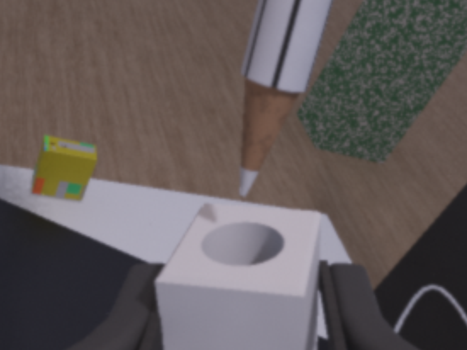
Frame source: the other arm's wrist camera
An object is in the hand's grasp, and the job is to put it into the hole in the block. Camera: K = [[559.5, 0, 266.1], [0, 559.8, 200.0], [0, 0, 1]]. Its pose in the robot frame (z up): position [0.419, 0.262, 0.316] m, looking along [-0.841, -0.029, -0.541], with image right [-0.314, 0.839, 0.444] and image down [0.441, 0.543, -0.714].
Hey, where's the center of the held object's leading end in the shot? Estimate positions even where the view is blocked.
[242, 194]
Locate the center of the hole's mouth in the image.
[243, 242]
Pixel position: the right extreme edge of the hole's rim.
[284, 240]
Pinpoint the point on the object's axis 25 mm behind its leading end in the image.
[283, 46]
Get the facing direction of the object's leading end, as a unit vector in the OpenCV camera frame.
[-0.26, 0.89, 0.38]
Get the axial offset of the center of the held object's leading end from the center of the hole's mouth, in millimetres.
8.3 mm
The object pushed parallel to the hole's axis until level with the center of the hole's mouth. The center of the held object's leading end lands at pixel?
[244, 237]
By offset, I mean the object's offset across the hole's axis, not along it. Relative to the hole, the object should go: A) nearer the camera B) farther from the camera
A
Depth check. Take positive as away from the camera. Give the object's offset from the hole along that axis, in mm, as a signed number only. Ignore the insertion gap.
+1.8
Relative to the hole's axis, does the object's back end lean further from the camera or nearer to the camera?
Further
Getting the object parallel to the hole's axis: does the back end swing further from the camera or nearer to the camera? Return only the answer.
Nearer
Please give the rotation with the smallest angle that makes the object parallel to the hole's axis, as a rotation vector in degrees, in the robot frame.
[14, 8, 4]
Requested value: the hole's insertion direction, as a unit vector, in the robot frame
[0.00, 0.48, -0.88]
